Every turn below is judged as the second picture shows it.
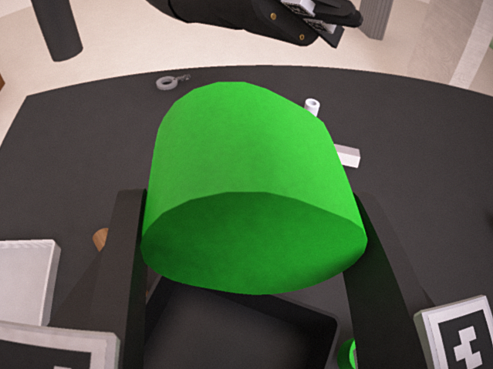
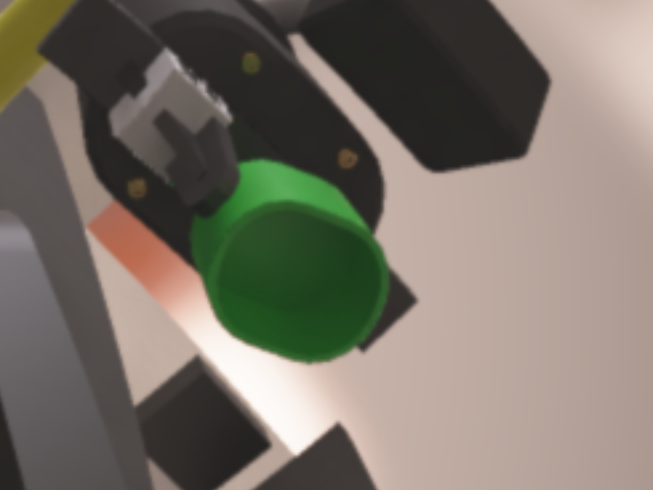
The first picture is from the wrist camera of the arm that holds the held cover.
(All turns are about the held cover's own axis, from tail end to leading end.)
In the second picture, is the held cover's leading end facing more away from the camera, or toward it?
Toward
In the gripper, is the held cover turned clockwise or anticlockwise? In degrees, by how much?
Anticlockwise, 22.7°
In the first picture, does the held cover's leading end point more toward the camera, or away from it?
Away
